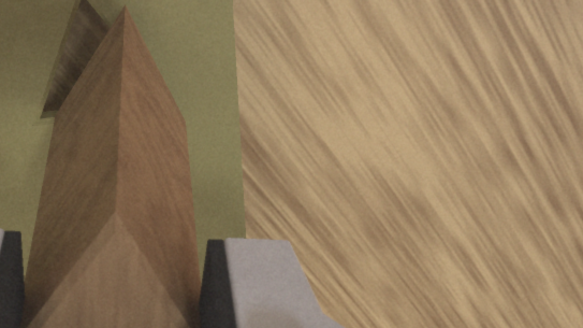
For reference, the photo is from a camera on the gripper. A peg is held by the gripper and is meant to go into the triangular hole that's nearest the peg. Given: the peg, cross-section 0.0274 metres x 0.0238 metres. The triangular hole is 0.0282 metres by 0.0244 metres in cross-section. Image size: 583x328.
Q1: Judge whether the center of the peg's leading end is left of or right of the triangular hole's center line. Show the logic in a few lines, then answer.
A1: Tip at (122, 80), triangular hole at (97, 76)
Gap along the axis ≈ 1.2 mm
Pushed straight in, it lands at (122, 77)
Its miss has a component of 25.0 px right
Scale that way ≈ 4.87 px/mm
Offset = 25.0 / 4.87 = 5.1 mm
Answer: Right

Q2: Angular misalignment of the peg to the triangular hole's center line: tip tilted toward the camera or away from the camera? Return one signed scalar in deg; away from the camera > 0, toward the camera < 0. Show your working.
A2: If it were straight, the peg would be seen about 25° from end-on
It's seen about 25° from end-on
Its tail end leans 25 - 25 = 0°
Answer: 0

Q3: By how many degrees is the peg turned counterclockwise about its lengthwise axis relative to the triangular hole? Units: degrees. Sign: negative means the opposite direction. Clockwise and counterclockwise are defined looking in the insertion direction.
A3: -11

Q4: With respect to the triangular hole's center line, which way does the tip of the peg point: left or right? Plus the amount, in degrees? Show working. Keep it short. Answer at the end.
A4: Tip at (122, 80)
50 mm back along its center line: (115, 223)
If it were straight, that would be at (117, 221)
The difference has a component of 1.4 px left
At about 6.52 px/mm, that's 1.4 / 6.52 = 0.2 mm
Its tail end leans asin(0.2 / 50) = 0° that way
Answer: 0°
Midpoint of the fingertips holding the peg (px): (113, 272)
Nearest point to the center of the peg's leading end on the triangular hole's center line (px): (97, 79)
